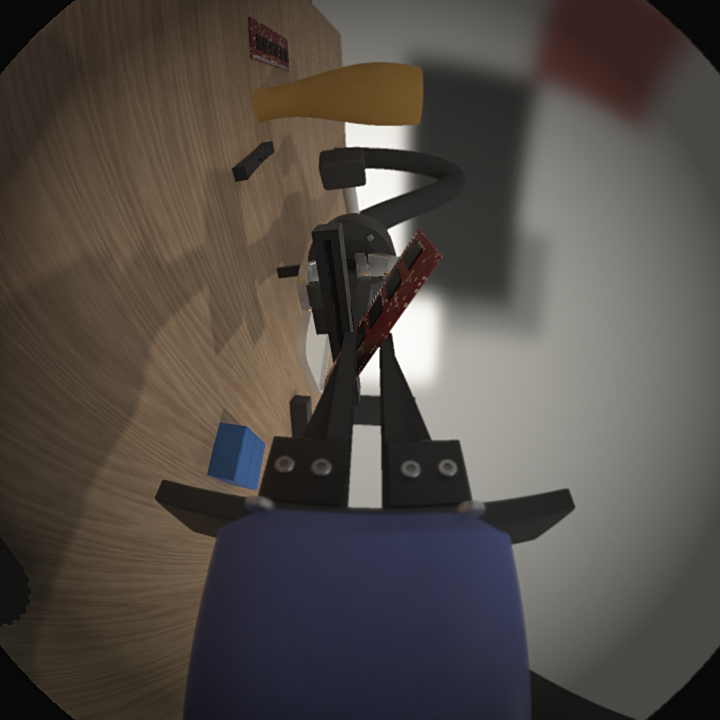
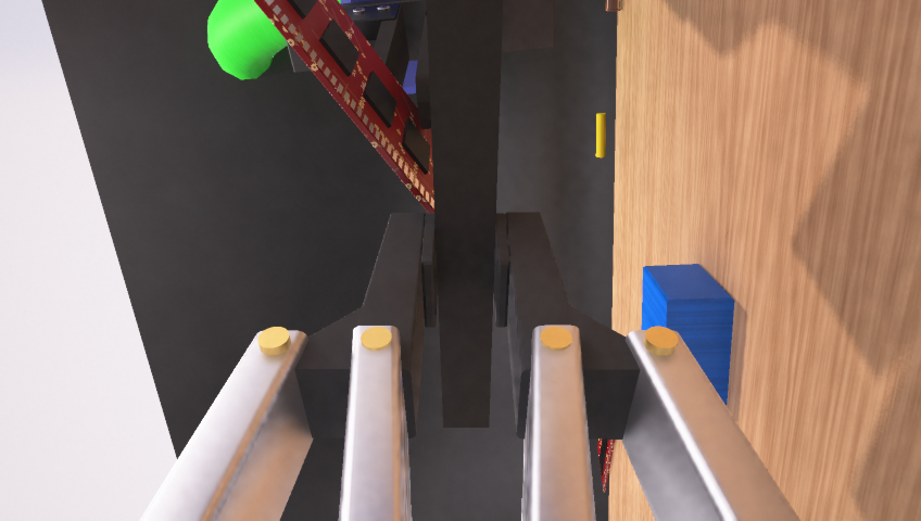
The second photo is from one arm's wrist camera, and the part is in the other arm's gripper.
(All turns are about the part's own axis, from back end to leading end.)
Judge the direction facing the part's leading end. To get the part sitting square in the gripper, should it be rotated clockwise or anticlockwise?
clockwise
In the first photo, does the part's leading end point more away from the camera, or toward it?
away
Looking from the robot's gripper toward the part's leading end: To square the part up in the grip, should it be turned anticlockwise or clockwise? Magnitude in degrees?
anticlockwise, 28.4°
